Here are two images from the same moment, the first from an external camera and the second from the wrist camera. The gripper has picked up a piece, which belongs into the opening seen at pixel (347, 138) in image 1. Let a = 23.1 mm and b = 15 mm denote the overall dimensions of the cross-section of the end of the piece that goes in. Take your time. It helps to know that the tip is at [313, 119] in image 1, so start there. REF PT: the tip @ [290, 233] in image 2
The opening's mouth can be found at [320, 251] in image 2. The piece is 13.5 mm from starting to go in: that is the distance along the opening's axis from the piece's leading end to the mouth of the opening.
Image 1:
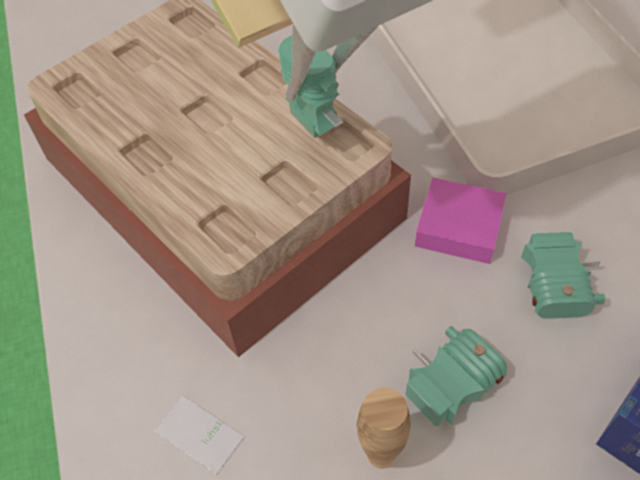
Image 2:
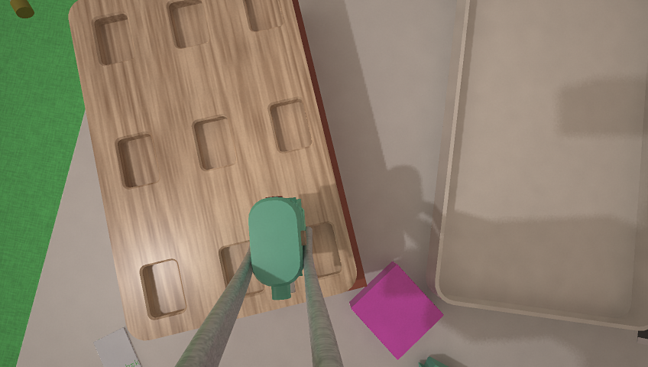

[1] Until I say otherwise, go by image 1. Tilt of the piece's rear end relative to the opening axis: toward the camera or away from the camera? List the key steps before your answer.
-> Tip at [313, 119]
30 mm back along its center line: [308, 77]
If it were straight, that would be at [310, 75]
The difference has a component of 1.2 px toward the camera
At about 1.44 px/mm, that's 1.2 / 1.44 = 0.8 mm
Its rear end leans asin(0.8 / 30) = 2° that way, so its tip points away from the camera
Final answer: toward

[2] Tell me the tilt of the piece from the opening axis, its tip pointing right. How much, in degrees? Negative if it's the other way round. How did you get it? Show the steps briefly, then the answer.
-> Tip at [313, 119]
30 mm back along its center line: [308, 77]
If it were straight, that would be at [310, 75]
The difference has a component of 2.1 px left
At about 2.07 px/mm, that's 2.1 / 2.07 = 1.0 mm
Its rear end leans asin(1.0 / 30) = 2° that way, so its tip points right
Final answer: 2

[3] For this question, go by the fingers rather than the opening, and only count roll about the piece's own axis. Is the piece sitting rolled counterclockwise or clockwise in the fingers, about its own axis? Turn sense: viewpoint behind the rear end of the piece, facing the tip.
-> counterclockwise

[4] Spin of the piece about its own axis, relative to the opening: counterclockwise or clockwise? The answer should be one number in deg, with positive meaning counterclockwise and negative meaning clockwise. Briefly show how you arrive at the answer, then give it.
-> Across its tip, its midline runs from [302, 125] to [325, 112]
Matched to the opening, that would run from [303, 126] to [323, 111]
So it's rolled about 8° clockwise
Final answer: -8

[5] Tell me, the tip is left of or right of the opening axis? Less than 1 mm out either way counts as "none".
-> left

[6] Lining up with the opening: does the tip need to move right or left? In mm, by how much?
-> right, 17.1 mm

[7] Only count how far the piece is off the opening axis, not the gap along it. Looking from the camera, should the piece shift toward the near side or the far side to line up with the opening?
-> Near side

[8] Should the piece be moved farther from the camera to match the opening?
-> No
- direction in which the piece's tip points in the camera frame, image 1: [0.07, 0.54, 0.84]
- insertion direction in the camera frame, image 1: [0.04, 0.57, 0.82]
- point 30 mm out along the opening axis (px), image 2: [320, 258]
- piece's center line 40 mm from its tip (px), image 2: [276, 240]
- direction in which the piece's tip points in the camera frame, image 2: [0.04, 0.07, 1.00]
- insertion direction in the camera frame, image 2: [-0.01, 0.08, 1.00]
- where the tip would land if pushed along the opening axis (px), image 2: [293, 231]
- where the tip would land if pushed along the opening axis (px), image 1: [315, 137]

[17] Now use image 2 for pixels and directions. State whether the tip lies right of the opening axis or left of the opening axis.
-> left

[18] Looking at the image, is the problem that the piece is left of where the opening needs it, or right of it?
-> It's left of it.

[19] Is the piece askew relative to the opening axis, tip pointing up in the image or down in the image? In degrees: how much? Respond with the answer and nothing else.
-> 0 degrees

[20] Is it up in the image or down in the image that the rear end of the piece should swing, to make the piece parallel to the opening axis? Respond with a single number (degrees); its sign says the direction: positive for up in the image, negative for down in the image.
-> 0

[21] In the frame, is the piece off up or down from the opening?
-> up
